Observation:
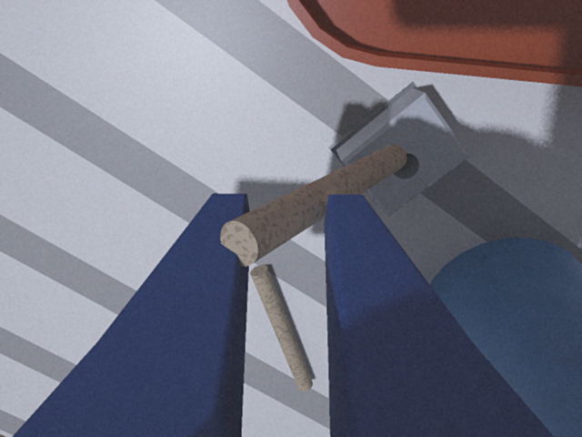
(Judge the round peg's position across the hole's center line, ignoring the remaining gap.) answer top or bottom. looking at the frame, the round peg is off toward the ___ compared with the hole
top
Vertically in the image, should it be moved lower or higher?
Lower
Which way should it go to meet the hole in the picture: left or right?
Right
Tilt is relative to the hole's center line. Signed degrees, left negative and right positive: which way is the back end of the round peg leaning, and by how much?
-33°
